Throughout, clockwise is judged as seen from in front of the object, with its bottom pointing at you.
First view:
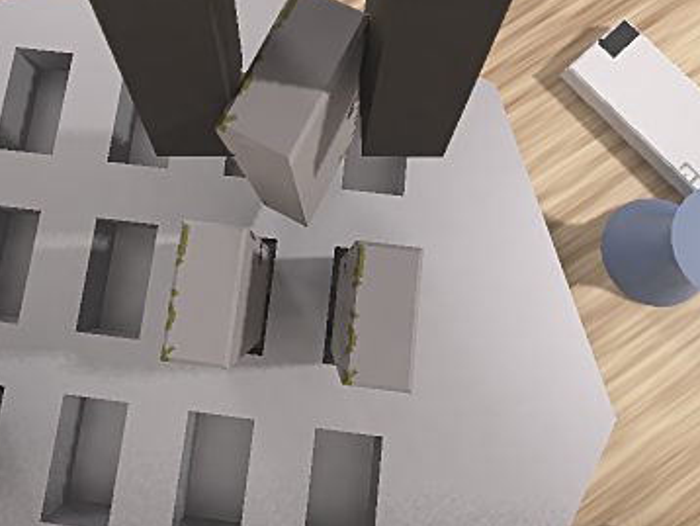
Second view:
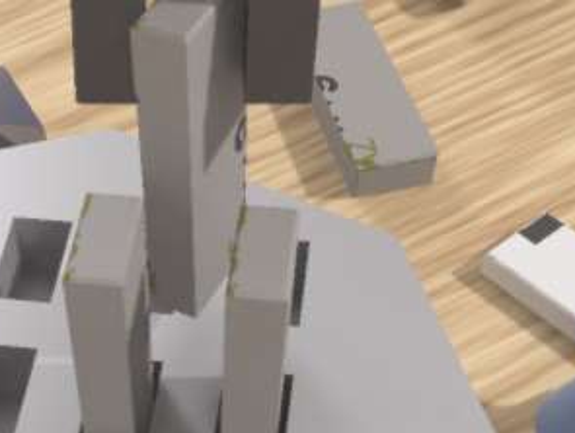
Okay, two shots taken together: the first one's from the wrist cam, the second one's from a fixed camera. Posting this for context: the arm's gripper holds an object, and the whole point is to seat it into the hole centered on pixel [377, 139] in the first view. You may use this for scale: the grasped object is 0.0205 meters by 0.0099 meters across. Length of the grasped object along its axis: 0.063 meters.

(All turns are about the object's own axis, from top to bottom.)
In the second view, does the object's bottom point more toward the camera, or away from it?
Away

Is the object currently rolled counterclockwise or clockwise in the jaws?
Counterclockwise
